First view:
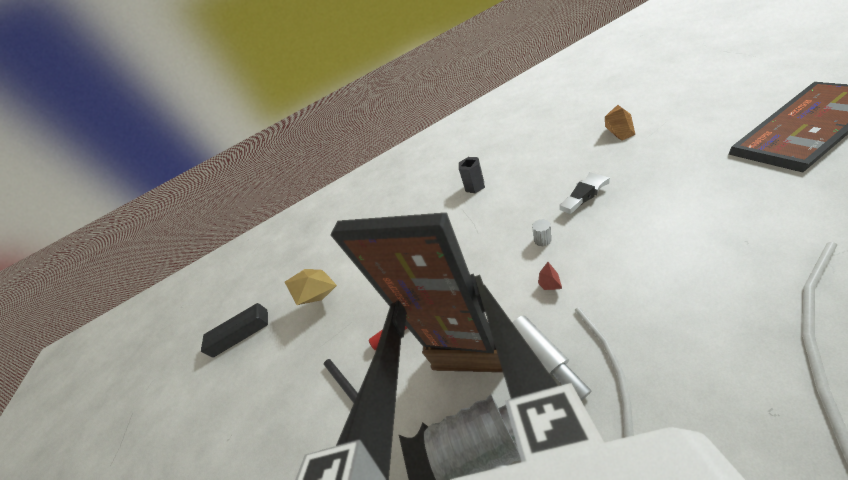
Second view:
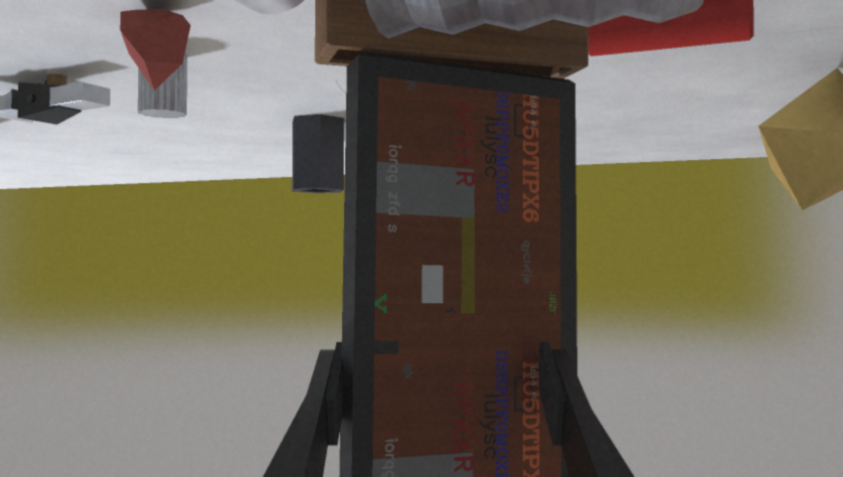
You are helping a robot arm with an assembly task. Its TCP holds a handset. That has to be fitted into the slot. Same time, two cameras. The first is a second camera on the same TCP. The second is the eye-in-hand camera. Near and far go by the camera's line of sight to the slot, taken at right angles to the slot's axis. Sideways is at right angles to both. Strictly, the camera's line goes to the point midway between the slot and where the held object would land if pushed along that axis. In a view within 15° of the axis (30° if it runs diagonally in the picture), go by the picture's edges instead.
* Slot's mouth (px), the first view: [461, 342]
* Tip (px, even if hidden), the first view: [458, 344]
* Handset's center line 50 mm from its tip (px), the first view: [437, 310]
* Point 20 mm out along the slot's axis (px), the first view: [454, 329]
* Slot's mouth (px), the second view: [452, 65]
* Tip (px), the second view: [464, 70]
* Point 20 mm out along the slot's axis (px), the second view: [453, 158]
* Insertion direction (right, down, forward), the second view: [0.00, -1.00, 0.04]
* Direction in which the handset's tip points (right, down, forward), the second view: [0.01, -1.00, 0.08]
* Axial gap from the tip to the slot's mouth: 1.3 mm
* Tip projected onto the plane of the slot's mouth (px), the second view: [464, 64]
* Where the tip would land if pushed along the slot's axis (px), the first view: [458, 345]
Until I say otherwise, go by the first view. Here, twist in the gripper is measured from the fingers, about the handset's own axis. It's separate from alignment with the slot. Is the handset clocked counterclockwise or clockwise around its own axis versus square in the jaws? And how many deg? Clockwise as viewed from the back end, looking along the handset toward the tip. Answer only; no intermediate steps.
Clockwise, 22°
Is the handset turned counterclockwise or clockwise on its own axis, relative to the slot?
Clockwise
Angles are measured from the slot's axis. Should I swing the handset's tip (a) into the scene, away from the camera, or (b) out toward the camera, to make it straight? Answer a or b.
b
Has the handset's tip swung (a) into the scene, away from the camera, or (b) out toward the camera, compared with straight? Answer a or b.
a
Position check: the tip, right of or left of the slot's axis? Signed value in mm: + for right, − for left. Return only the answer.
-2.7
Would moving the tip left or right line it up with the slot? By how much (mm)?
Right, 2.7 mm
